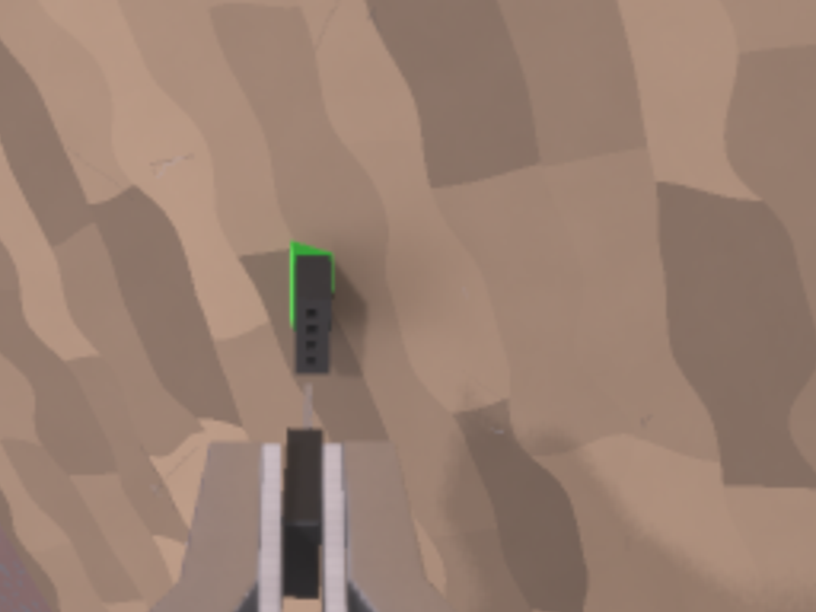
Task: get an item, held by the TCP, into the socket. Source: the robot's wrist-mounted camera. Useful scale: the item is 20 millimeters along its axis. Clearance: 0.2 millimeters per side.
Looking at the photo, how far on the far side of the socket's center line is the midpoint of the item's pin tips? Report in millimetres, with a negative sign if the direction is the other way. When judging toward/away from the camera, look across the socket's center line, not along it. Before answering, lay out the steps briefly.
Tip at (308, 414), socket at (312, 337)
Gap along the axis ≈ 30.2 mm
Pushed straight in, it lands at (309, 252)
Its miss has a component of 85.7 px toward the camera
Scale that way ≈ 6.6 px/mm
Offset = 85.7 / 6.6 = 13.0 mm
Final answer: -13.0

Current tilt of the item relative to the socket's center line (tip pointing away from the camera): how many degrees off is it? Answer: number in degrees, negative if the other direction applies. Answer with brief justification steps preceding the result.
If it were straight, the item would be seen about 41° from end-on
It's seen about 44° from end-on
Its tail end leans 44 - 41 = 3° away from the camera, so its tip points toward the camera
Final answer: -3
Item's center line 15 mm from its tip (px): (302, 522)
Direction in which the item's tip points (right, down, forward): [0.04, -0.71, 0.70]
